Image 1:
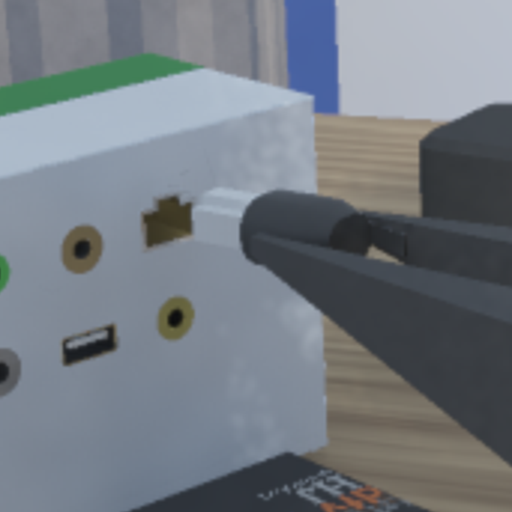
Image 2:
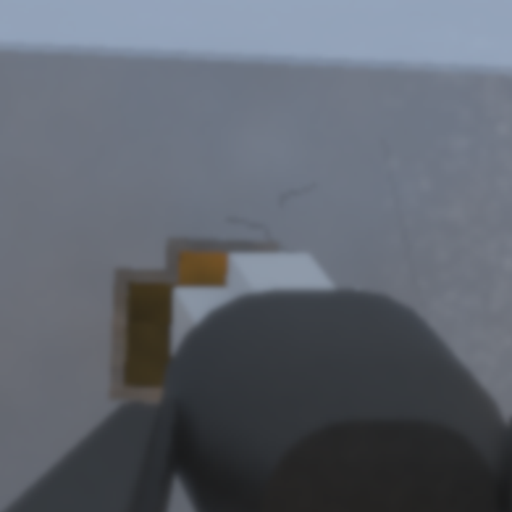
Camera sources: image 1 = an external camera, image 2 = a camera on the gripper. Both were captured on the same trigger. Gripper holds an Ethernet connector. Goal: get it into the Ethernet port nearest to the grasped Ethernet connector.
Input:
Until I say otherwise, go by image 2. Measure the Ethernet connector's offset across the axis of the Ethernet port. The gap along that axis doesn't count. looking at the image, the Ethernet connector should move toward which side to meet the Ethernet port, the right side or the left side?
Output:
the left side
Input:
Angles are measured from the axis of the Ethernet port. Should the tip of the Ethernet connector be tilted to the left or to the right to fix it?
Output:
The tip should be tilted to the right.
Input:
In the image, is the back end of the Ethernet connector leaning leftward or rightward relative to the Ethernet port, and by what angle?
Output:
Rightward, 9°
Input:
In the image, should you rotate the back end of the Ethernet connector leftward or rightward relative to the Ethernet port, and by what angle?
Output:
Leftward, 9°
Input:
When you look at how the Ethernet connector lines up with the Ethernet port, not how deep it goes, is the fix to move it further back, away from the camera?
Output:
Yes
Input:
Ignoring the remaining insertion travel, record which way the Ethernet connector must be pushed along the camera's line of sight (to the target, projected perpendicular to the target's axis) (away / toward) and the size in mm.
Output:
Away, 3.2 mm
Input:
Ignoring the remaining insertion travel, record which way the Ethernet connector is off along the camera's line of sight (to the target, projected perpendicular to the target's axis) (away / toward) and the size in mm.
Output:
Toward, 3.2 mm
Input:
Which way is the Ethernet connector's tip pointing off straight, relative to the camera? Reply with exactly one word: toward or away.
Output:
away
